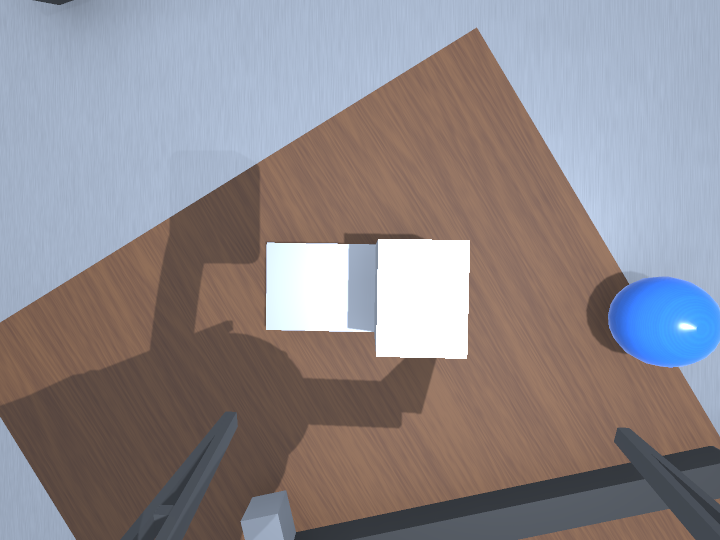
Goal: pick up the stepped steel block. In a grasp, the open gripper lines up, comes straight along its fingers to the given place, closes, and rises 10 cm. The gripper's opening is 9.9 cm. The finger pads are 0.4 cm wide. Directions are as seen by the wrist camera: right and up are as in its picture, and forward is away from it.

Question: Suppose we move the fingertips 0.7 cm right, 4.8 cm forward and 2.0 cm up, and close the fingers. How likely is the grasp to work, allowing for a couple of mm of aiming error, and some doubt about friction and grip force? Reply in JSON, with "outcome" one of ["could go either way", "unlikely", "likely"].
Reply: {"outcome": "unlikely"}

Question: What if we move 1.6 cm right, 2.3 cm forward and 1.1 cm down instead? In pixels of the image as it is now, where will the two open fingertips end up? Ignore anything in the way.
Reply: (308, 425) and (615, 437)

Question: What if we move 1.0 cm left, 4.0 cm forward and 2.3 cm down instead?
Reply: (245, 437) and (514, 449)

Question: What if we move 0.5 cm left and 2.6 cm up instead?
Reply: (217, 320) and (595, 333)

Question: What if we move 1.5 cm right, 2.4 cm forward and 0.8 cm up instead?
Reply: (307, 367) and (613, 379)

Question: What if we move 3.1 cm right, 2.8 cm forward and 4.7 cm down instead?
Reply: (356, 524) and (651, 538)

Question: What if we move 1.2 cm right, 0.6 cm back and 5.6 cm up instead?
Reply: (276, 204) and (682, 216)

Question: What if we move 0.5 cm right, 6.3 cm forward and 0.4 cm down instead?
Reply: (297, 370) and (528, 379)
